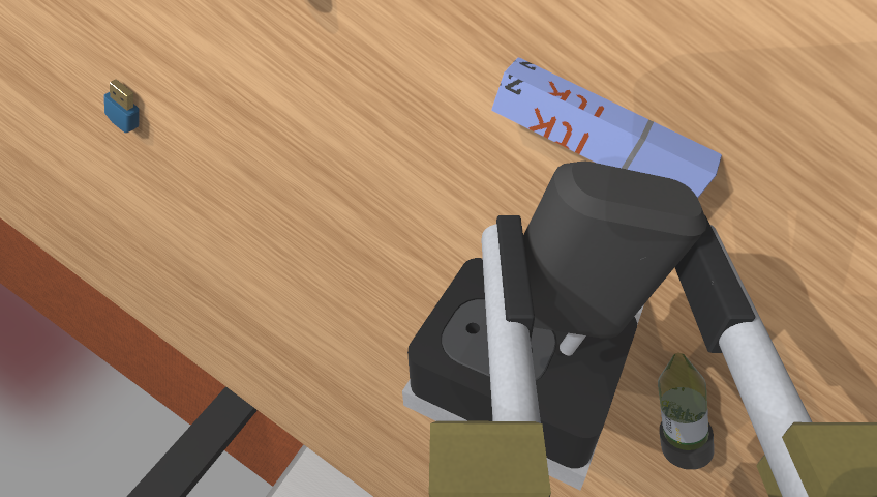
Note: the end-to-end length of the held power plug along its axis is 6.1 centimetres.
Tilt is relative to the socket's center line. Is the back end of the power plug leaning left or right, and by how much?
Right, 14°

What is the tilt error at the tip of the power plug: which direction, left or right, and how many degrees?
Left, 14°

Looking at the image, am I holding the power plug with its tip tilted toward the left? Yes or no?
Yes

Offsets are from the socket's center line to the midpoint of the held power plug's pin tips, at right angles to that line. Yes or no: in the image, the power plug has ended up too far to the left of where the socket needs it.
No

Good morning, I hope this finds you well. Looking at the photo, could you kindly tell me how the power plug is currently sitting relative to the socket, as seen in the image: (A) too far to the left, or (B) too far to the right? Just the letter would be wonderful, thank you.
B

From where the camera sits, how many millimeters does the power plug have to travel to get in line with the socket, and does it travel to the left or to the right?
11 mm, to the left

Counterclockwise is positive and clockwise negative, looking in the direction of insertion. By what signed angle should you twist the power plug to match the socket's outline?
-27°

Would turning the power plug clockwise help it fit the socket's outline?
Yes.

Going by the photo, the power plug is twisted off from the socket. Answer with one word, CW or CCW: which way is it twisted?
CCW

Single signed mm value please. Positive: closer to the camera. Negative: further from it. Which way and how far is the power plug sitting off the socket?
14

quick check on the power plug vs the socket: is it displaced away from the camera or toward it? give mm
toward the camera, 14 mm

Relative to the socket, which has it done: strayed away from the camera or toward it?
toward
